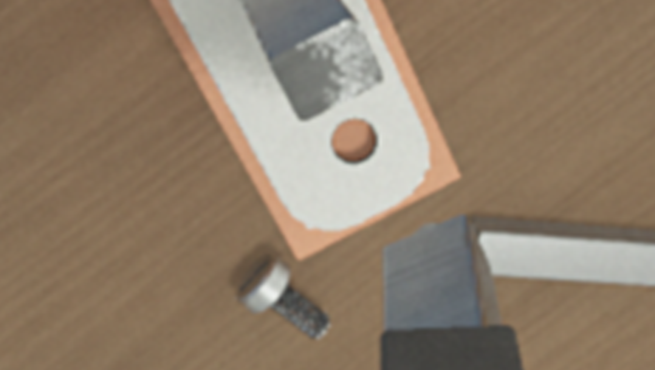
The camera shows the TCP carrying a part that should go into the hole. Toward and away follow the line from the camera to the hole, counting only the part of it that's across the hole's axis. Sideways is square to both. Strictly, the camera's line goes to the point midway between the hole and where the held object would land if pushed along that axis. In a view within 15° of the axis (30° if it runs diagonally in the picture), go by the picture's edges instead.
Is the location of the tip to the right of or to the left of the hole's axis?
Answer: right
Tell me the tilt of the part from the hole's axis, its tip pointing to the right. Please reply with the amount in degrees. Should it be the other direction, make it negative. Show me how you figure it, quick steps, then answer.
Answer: Tip at (435, 246)
20 mm back along its center line: (440, 300)
If it were straight, that would be at (467, 298)
The difference has a component of 23.8 px to the left
At about 6.85 px/mm, that's 23.8 / 6.85 = 3.5 mm
Its back end leans asin(3.5 / 20) = 10° that way, so its tip points to the right
Final answer: 10
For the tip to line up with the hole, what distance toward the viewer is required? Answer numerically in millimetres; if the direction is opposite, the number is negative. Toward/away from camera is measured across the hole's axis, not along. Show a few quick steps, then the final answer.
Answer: Tip at (435, 246), hole at (354, 141)
Gap along the axis ≈ 67.6 mm
Pushed straight in, it lands at (359, 120)
Its miss has a component of 15.7 px toward the viewer
Scale that way ≈ 4.68 px/mm
Offset = 15.7 / 4.68 = 3.4 mm
Final answer: -3.4
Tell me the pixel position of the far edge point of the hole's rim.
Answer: (365, 160)
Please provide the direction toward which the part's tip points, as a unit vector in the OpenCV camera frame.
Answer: [-0.07, -0.52, 0.85]
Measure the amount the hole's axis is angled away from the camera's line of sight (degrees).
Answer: 20°
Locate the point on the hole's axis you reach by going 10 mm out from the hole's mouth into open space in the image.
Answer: (363, 157)
